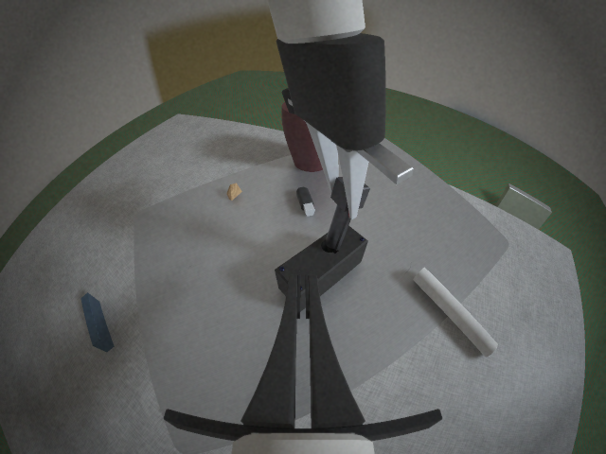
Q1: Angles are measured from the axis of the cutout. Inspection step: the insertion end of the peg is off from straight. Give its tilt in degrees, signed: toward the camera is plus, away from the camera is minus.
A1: 10°
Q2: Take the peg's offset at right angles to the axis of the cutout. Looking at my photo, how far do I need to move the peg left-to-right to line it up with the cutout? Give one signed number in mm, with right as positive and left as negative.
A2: -3 mm
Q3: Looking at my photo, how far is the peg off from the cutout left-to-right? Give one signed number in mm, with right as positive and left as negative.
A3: +3 mm
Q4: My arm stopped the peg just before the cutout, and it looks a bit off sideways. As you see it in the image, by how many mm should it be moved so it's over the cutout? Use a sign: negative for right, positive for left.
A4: +3 mm
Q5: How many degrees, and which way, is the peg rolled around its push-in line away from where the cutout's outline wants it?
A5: 13° clockwise.
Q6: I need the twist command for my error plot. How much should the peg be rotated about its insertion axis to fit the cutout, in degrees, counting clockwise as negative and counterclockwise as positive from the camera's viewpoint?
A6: 13°
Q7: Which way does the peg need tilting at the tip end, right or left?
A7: Right
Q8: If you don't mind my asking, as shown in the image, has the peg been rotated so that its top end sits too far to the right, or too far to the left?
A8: Its top end sits 9° too far to the right.
